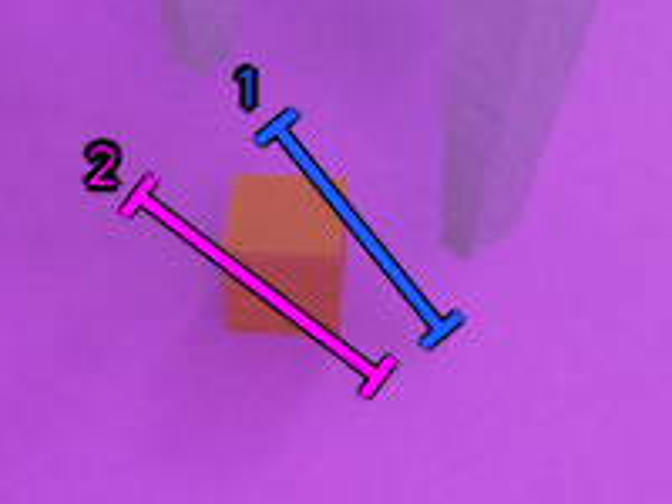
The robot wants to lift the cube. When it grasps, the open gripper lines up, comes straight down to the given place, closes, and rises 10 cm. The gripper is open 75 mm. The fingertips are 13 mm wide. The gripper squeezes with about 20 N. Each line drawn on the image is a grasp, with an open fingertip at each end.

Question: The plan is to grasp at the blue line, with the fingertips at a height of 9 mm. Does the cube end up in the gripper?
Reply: No.
